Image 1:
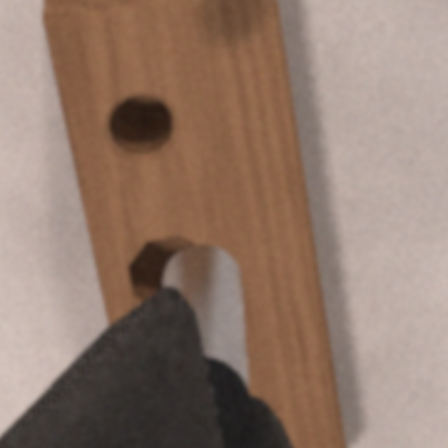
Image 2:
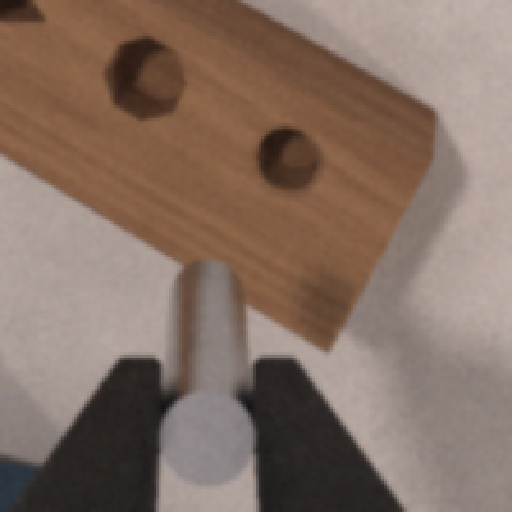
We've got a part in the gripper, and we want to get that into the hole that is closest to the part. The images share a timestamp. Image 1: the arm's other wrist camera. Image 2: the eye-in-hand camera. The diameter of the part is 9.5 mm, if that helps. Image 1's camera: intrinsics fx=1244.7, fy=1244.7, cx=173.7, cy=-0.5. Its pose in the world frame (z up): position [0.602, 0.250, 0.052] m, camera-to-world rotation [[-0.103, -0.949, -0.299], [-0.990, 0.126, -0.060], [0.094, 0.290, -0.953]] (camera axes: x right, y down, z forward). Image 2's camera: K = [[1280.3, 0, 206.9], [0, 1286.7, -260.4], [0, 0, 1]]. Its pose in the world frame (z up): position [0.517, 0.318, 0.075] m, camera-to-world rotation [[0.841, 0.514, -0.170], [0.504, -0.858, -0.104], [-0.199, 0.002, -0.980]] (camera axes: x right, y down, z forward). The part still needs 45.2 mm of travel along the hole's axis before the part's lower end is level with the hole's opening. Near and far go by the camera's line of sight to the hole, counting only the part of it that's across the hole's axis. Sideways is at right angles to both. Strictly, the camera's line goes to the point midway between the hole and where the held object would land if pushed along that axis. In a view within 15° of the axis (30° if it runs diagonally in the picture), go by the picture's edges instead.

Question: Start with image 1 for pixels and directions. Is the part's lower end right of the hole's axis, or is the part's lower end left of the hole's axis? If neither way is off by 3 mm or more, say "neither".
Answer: right
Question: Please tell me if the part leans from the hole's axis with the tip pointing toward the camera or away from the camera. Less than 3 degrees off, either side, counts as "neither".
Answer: away
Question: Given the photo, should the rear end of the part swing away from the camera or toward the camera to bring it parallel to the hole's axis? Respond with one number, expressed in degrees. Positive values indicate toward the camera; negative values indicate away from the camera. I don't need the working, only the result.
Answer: -10
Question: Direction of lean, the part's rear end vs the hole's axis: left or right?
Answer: left
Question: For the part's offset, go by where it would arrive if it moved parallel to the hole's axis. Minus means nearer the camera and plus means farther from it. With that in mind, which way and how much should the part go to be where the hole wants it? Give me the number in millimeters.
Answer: -2.0 mm
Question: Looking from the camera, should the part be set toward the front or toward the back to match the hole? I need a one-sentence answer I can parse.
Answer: It should be set toward the front.
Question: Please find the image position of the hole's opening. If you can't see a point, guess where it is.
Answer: (141, 127)
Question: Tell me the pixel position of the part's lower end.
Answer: (202, 282)
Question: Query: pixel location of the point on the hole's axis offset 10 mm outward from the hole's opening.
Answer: (146, 154)
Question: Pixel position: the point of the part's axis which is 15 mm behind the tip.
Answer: (201, 331)
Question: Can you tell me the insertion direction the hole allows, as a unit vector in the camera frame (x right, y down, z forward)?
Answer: [-0.09, -0.29, 0.95]
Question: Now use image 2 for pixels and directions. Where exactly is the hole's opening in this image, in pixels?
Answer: (286, 161)
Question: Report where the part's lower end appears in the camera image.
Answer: (207, 298)
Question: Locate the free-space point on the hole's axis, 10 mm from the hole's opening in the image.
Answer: (276, 182)
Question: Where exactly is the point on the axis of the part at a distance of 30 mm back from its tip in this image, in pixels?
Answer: (207, 428)
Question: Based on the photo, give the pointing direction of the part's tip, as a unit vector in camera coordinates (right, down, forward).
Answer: [0.00, 0.00, 1.00]
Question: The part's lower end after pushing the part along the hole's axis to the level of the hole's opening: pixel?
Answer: (264, 175)
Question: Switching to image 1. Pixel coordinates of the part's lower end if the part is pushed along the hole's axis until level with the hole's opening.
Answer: (168, 134)
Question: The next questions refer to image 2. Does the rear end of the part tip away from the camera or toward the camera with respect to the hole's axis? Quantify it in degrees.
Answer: toward, 5 degrees
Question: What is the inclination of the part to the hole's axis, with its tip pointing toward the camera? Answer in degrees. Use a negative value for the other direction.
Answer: -5
